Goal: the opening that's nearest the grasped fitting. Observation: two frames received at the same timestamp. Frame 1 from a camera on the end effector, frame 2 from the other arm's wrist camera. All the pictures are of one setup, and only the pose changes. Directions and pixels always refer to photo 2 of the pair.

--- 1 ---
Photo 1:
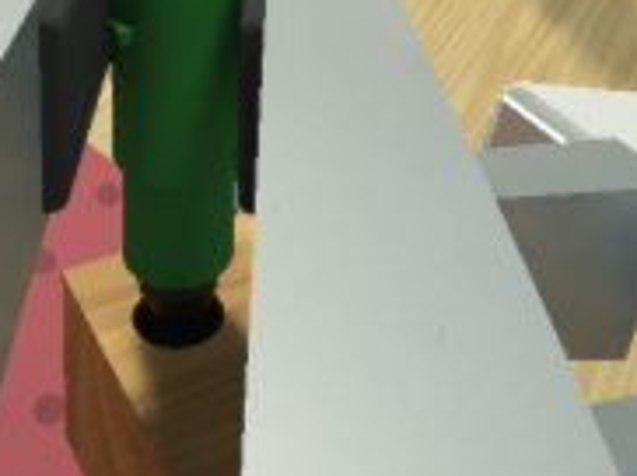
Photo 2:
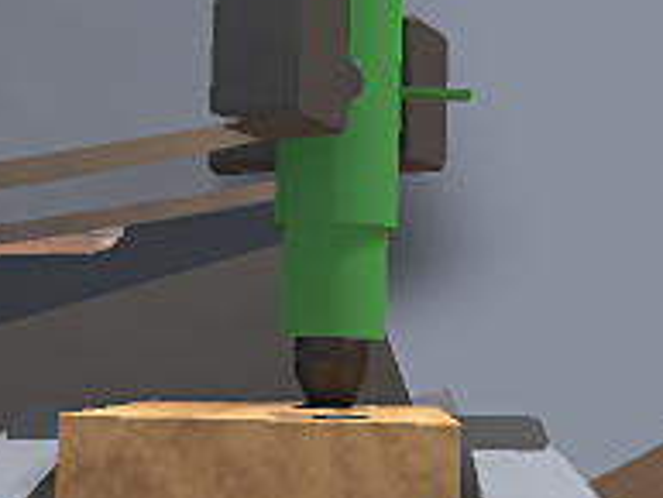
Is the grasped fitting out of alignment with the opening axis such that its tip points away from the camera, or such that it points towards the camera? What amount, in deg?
0 degrees

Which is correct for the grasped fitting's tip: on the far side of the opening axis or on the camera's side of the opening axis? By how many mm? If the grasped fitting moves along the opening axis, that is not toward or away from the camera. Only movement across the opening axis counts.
0.0 mm

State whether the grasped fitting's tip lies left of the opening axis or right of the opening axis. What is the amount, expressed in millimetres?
0.0 mm

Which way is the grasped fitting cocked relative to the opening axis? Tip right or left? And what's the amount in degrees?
0 degrees

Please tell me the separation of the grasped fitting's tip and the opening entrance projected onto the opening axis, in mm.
0.2 mm

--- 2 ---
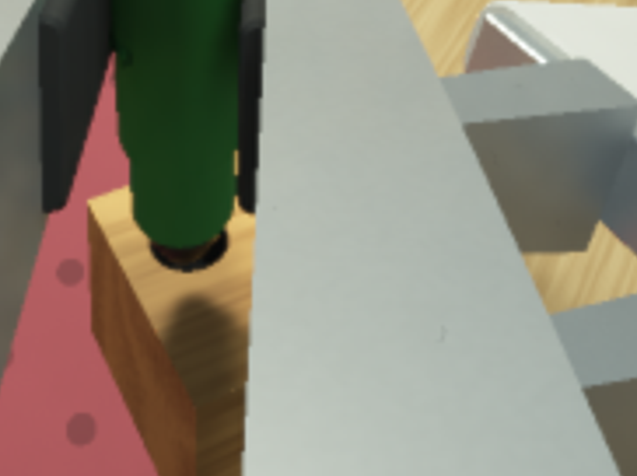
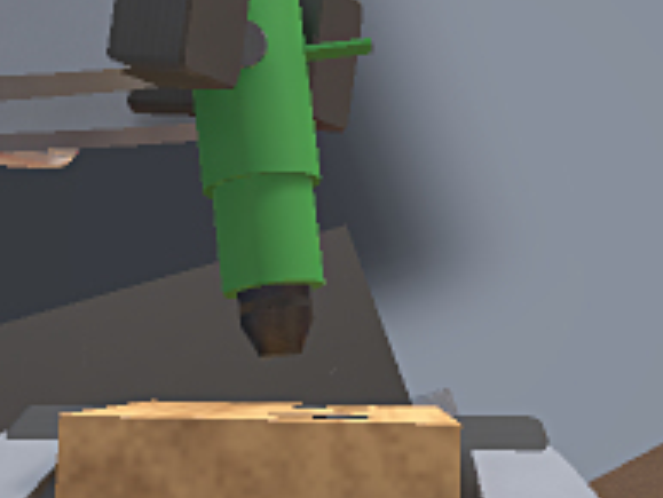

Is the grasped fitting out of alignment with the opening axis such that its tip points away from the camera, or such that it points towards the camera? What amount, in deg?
Towards, 5 degrees

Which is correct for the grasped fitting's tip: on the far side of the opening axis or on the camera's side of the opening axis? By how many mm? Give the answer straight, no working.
Far side, 3.9 mm

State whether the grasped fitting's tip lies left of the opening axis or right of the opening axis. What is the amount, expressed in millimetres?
Left, 6.0 mm

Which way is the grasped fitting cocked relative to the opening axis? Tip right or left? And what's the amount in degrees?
Right, 8 degrees

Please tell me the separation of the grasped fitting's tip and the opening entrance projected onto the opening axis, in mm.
6.0 mm

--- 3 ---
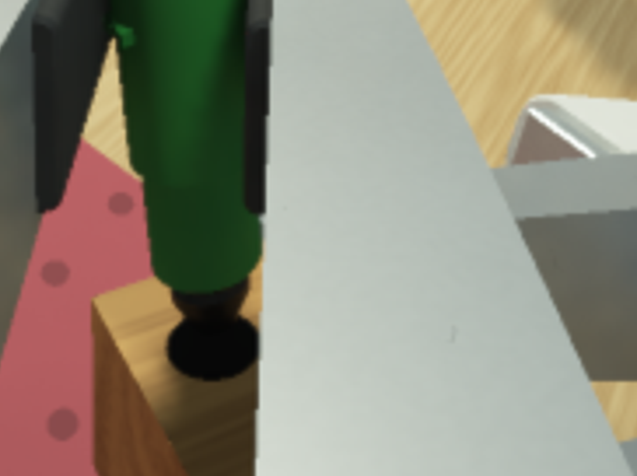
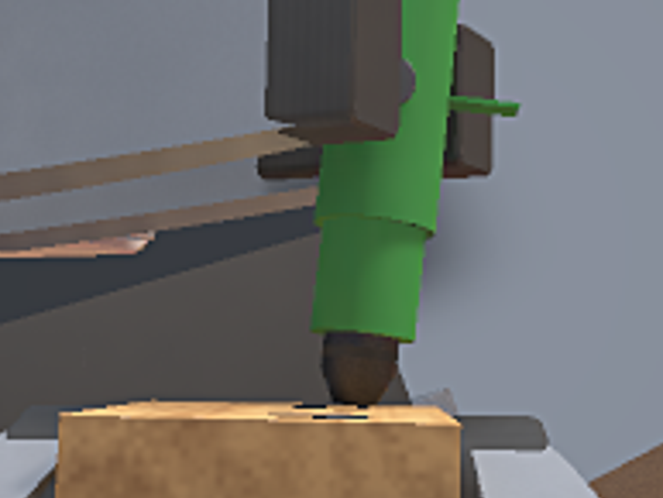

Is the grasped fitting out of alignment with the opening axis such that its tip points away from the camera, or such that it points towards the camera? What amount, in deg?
Towards, 4 degrees

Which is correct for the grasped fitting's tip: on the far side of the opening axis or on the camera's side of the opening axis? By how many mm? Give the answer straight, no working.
Camera's side, 1.4 mm

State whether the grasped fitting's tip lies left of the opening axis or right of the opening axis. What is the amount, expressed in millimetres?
Right, 2.7 mm

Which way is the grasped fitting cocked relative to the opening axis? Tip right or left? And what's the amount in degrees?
Left, 5 degrees

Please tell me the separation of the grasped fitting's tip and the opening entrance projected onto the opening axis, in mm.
0.4 mm

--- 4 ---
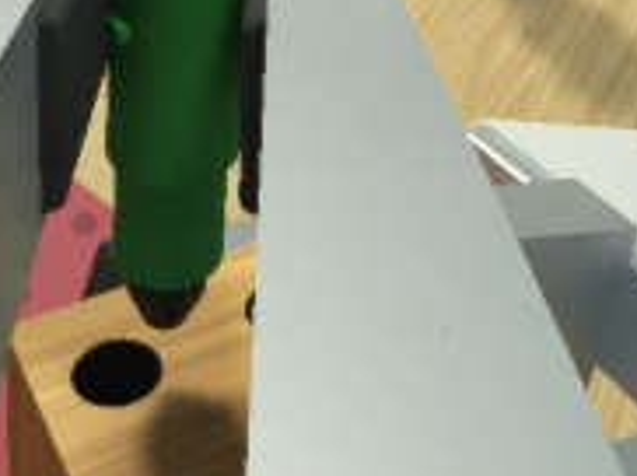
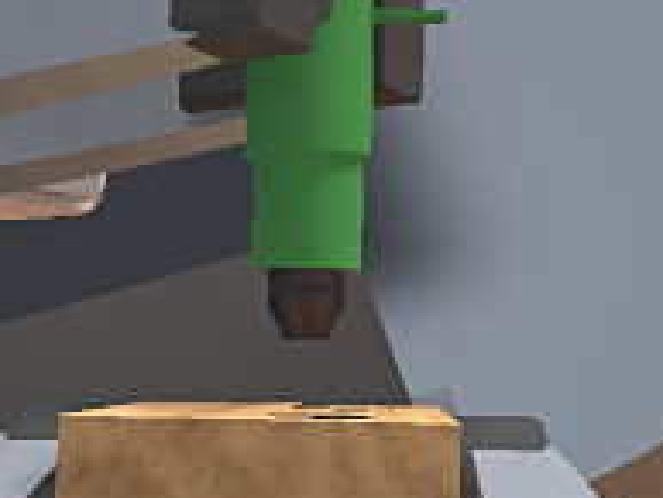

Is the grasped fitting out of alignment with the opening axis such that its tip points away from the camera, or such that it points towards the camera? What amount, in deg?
Away, 2 degrees

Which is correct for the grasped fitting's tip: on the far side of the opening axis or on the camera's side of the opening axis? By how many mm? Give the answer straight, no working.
Camera's side, 4.5 mm

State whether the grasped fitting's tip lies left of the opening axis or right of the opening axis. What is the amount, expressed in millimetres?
Left, 3.0 mm

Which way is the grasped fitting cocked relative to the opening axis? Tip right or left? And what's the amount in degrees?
Right, 1 degree

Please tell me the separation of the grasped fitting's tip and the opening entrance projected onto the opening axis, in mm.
7.7 mm

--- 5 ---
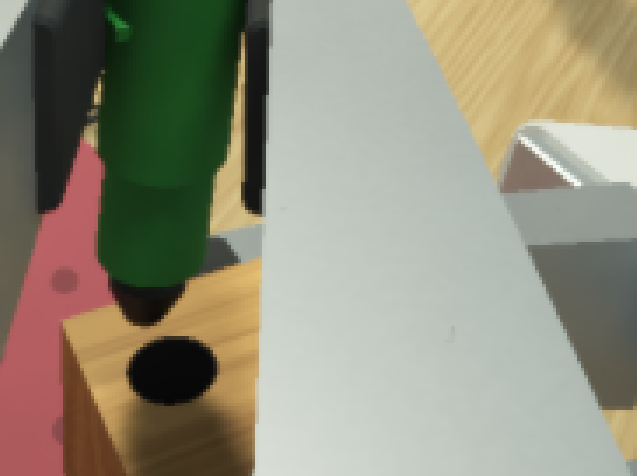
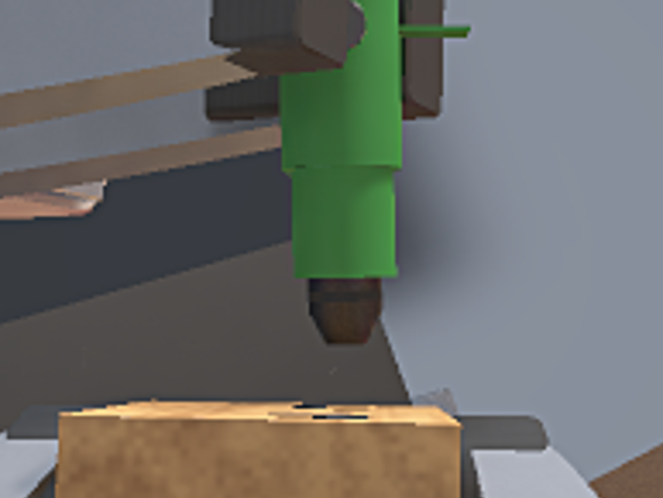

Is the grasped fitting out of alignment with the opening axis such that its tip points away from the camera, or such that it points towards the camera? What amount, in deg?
Away, 5 degrees

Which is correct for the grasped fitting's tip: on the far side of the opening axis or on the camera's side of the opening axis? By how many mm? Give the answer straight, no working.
Far side, 2.8 mm

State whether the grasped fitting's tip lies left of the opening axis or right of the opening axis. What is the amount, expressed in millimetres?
Right, 1.7 mm

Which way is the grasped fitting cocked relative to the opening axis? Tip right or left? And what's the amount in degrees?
Right, 3 degrees

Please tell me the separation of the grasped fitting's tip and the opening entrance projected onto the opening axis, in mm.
7.5 mm
